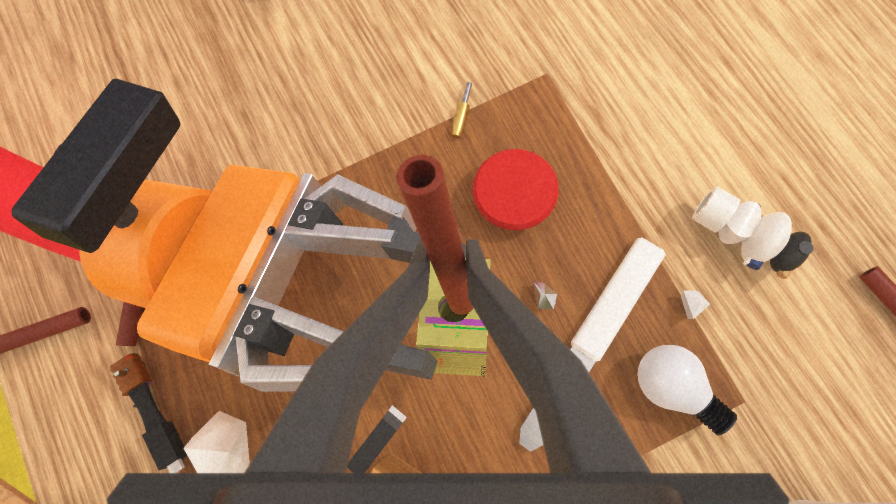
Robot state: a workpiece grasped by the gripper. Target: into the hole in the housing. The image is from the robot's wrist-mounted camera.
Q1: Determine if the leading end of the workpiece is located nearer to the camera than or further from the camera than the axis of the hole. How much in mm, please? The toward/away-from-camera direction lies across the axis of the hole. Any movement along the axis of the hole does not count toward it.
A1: 1.9 mm nearer
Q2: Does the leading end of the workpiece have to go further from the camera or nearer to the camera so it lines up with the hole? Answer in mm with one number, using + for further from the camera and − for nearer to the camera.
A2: 1.9
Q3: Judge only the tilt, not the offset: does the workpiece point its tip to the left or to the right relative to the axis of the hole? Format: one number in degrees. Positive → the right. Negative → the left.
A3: 5
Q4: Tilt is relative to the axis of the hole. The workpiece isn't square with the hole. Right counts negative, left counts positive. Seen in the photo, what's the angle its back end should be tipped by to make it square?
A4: -5°
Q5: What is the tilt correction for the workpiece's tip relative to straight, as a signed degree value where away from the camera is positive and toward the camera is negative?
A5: -4°
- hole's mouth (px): x=453, y=306
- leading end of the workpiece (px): x=461, y=301
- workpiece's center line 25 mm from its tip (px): x=455, y=281
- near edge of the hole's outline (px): x=455, y=321
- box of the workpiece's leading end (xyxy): [448, 288, 475, 314]
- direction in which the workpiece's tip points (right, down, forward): [0.13, 0.39, 0.91]
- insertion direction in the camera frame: [0.05, 0.45, 0.89]
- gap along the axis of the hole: 10.1 mm
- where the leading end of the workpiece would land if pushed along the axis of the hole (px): x=462, y=309
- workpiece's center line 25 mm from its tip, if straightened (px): x=460, y=277
